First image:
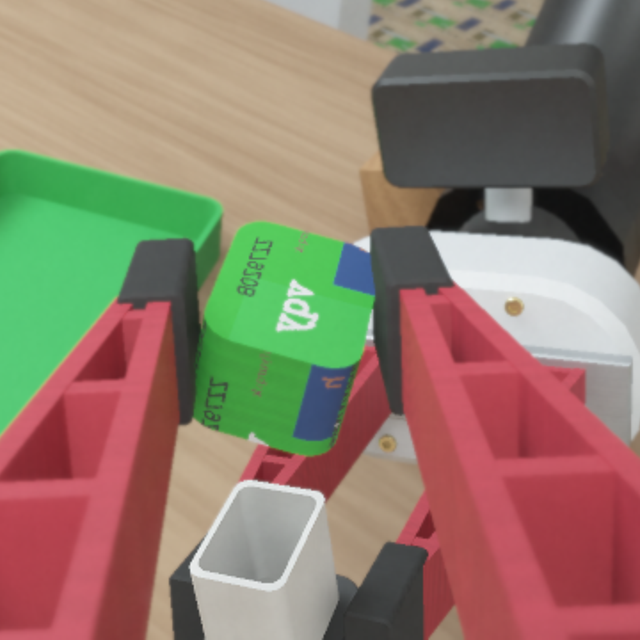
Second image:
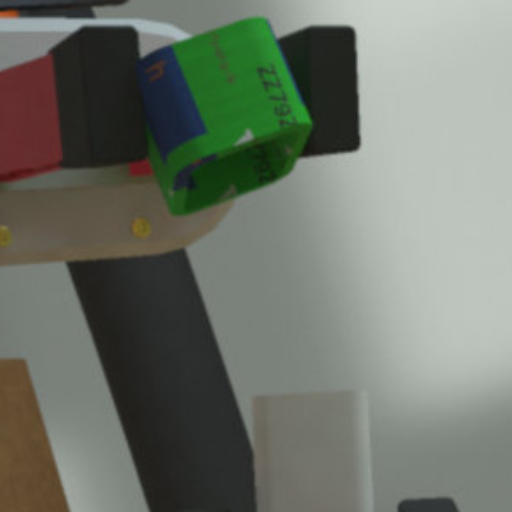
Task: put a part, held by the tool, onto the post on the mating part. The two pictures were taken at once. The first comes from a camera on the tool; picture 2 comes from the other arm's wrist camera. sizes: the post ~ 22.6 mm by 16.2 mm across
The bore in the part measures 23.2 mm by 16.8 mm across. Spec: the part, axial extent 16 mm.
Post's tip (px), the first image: (258, 532)
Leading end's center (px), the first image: (274, 376)
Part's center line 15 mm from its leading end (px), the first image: (294, 297)
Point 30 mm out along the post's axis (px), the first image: (230, 381)
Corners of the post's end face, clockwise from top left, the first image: (239, 478), (328, 493), (280, 593), (184, 573)
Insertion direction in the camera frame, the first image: [0.15, 0.89, 0.44]
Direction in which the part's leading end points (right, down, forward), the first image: [-0.16, 0.82, 0.55]
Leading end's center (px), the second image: (238, 173)
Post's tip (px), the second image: (308, 396)
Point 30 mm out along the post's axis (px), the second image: (297, 192)
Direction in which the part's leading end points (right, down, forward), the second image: [0.38, 0.92, -0.01]
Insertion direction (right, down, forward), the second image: [0.05, 1.00, 0.00]
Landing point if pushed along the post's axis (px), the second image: (250, 399)
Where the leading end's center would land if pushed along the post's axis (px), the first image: (303, 552)

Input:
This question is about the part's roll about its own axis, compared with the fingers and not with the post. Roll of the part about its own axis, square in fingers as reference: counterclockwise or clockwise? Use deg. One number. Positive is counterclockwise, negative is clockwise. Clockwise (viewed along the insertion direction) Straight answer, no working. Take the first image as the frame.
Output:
-13

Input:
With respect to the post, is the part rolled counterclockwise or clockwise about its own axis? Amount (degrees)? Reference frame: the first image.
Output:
Counterclockwise, 10 degrees

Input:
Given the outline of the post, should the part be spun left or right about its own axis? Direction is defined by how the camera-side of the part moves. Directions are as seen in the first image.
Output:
Left

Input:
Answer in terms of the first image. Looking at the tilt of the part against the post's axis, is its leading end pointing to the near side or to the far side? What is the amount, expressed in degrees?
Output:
Far side, 10 degrees

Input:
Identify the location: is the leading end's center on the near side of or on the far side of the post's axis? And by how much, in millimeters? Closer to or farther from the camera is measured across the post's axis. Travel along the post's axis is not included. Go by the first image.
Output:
Near side, 6.2 mm

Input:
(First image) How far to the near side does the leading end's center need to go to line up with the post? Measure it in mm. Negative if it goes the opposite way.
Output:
-6.2

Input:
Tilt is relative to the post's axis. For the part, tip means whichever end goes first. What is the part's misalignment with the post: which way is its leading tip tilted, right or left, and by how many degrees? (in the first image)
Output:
Left, 17 degrees

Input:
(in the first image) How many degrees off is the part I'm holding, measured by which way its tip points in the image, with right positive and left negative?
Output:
-17°

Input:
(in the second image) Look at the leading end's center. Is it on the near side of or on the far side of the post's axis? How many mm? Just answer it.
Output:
Far side, 2.6 mm

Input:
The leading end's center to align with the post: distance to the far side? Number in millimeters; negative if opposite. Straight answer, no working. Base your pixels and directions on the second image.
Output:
-2.6

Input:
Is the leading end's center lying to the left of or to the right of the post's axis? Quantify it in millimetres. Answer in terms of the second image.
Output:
Left, 8.6 mm

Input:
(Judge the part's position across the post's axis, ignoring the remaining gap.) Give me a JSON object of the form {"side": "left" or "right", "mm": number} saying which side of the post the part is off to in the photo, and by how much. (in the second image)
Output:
{"side": "left", "mm": 8.6}
